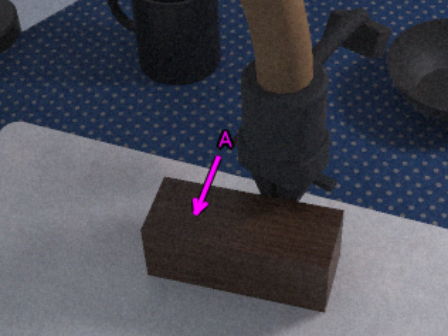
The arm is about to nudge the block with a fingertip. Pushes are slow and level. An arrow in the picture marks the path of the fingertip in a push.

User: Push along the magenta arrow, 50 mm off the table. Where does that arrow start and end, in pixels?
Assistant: From (218, 157) to (196, 212)

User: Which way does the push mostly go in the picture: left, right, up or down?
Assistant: down

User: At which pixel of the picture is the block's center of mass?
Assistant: (243, 243)

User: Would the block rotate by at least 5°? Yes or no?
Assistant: Yes
